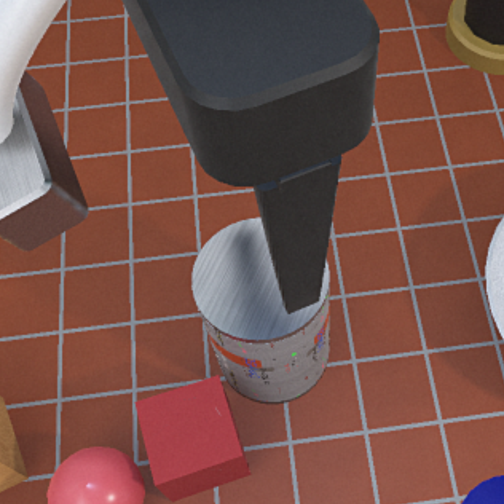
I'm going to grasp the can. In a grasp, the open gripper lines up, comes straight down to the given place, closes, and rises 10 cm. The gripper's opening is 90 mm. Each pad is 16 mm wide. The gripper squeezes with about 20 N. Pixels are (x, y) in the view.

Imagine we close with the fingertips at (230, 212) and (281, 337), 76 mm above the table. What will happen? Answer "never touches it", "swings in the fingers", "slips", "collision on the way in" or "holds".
collision on the way in
